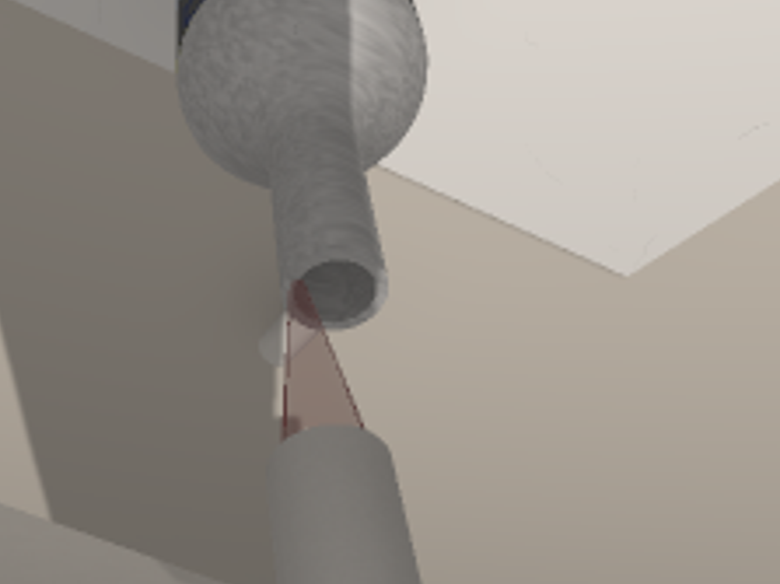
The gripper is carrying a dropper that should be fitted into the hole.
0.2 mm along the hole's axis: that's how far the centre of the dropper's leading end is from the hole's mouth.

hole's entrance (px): [334, 292]
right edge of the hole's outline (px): [376, 286]
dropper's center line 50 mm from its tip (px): [343, 558]
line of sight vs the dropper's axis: 37°
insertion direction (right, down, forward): [0.00, -0.71, 0.70]
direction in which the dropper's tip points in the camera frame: [-0.02, -0.66, 0.75]
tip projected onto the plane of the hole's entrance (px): [297, 284]
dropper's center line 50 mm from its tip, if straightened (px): [332, 579]
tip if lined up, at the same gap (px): [335, 293]
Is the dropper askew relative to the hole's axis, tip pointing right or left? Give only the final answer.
left
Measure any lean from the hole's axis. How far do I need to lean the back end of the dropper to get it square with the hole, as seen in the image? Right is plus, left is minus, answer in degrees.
-2°
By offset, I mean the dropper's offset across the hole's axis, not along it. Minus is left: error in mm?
-5 mm
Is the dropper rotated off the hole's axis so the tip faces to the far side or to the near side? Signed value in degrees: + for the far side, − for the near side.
4
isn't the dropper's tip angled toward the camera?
no
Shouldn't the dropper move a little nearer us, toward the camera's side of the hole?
No
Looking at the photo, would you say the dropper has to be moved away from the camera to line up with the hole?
Yes
